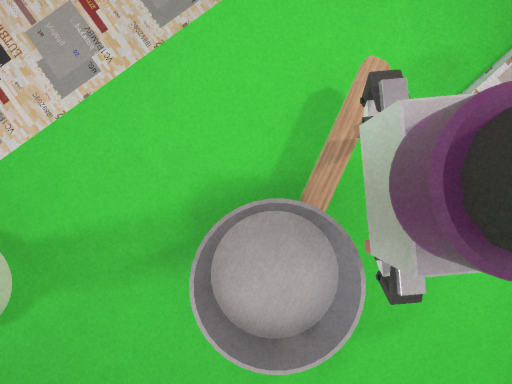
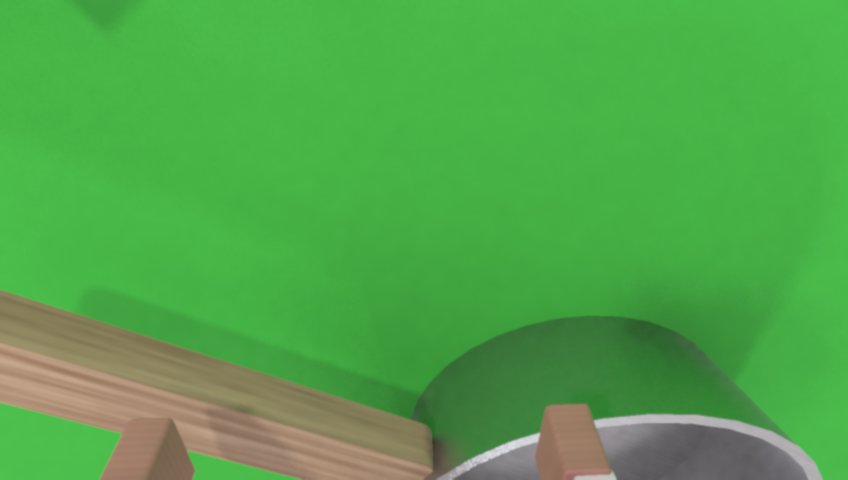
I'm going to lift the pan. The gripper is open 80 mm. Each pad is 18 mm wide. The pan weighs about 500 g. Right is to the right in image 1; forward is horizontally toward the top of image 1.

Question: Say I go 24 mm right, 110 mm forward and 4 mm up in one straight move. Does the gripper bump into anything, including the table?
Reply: No
